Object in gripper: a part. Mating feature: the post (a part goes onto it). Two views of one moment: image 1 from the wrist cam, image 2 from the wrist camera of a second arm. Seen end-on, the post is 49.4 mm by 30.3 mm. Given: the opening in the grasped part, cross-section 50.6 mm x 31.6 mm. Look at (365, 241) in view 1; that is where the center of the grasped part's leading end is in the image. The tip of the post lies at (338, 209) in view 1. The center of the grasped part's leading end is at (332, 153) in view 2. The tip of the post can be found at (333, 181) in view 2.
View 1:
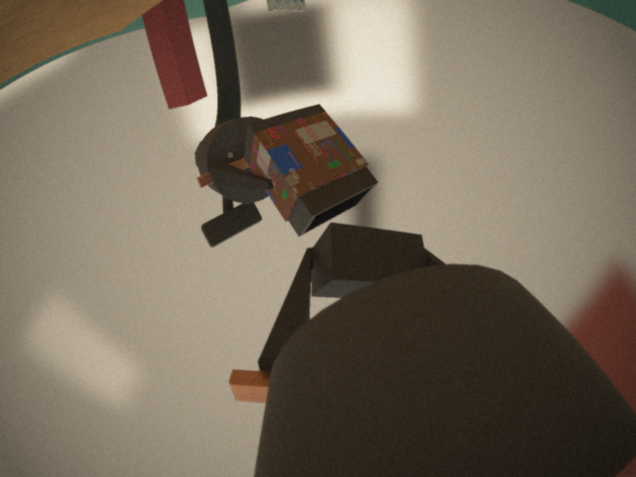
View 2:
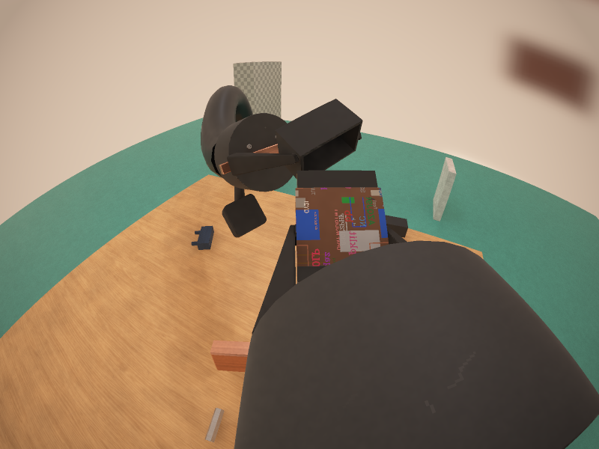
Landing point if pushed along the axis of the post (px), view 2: (335, 183)
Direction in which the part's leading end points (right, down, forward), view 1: [-0.01, -0.92, 0.40]
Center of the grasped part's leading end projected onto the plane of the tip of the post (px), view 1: (341, 207)
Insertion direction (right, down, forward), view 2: [0.02, 0.96, -0.29]
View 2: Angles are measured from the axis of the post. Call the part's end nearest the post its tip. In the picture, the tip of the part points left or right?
right
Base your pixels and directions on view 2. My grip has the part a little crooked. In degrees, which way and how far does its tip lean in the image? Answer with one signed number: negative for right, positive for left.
-35°
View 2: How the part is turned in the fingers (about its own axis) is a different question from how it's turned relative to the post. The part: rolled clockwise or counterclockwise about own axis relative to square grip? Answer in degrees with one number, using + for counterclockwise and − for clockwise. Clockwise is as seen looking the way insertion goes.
-17
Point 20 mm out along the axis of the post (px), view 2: (331, 156)
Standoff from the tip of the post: 24.6 mm
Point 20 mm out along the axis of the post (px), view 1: (357, 237)
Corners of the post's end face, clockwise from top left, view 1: (312, 216), (378, 182), (358, 204), (298, 237)
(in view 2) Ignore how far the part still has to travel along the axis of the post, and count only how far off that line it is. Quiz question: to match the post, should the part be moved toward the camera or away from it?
Toward it
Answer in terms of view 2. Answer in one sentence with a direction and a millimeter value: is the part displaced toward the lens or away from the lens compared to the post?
It is displaced 2.5 mm away from the lens.
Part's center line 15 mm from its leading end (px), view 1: (367, 266)
